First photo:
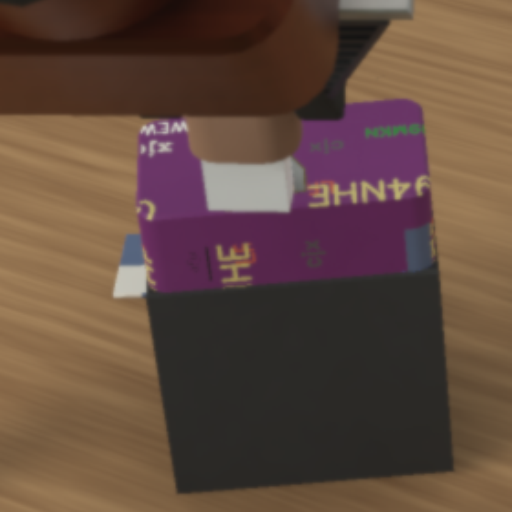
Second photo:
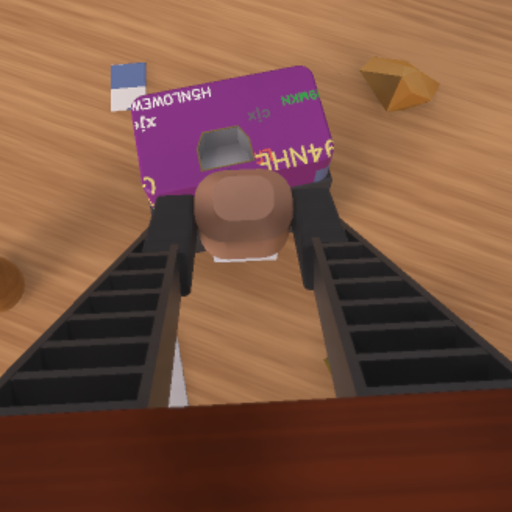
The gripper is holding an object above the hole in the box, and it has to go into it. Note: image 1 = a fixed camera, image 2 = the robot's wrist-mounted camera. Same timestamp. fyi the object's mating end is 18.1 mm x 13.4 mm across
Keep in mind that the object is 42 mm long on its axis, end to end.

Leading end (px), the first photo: (253, 192)
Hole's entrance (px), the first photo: (264, 176)
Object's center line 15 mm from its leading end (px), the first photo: (246, 139)
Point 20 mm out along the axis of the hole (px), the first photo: (256, 109)
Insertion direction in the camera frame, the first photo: [0.10, 0.77, 0.63]
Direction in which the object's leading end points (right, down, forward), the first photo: [0.10, 0.75, 0.65]
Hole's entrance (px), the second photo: (224, 147)
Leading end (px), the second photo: (244, 238)
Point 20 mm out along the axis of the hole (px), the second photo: (221, 124)
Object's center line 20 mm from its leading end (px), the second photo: (244, 221)
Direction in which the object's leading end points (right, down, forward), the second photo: [0.00, 0.43, 0.90]
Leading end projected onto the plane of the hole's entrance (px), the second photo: (245, 259)
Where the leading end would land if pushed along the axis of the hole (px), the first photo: (264, 286)

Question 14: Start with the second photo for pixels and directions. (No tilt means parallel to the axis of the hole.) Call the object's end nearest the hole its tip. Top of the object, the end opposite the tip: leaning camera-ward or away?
Camera-ward

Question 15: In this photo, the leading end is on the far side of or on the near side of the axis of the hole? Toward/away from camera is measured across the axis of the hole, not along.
Near side

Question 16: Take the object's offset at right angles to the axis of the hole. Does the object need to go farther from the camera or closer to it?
Farther from the camera, by 41.1 mm.

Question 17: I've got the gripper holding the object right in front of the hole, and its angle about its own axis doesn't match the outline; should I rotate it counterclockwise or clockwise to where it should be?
Rotate it 9° counterclockwise.

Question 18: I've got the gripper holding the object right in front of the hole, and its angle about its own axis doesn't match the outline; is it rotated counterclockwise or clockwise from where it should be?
It's rotated 9° clockwise from where it should be.

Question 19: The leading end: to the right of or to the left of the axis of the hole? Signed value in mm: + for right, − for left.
4.2

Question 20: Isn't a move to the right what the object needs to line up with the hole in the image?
No

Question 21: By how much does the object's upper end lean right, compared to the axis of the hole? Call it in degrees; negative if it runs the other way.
0

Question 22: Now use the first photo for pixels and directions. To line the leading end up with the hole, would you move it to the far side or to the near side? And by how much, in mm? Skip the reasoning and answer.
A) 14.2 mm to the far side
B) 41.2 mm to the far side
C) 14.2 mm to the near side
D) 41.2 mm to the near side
B

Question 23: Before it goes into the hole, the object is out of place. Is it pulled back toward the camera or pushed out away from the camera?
Pulled back
